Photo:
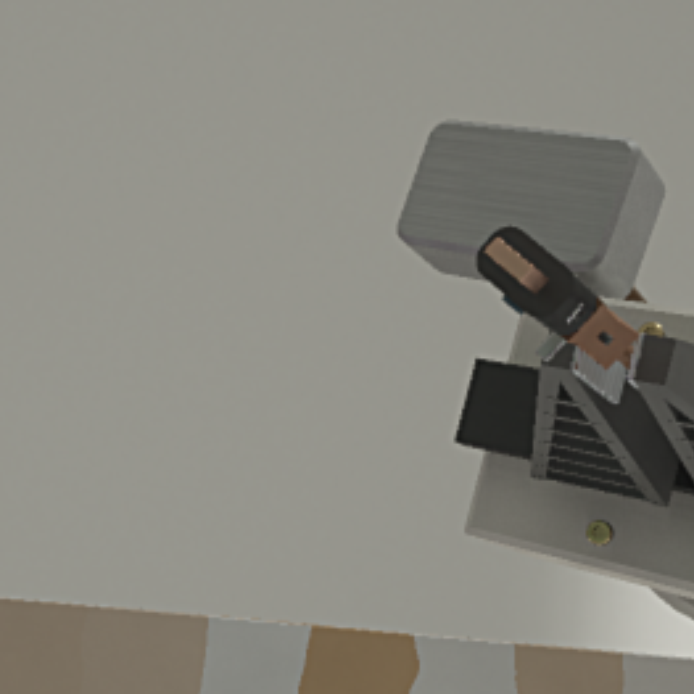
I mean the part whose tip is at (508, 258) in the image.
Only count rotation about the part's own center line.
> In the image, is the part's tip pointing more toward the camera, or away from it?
Toward
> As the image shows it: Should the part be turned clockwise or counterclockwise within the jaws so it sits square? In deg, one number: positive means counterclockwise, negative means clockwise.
30
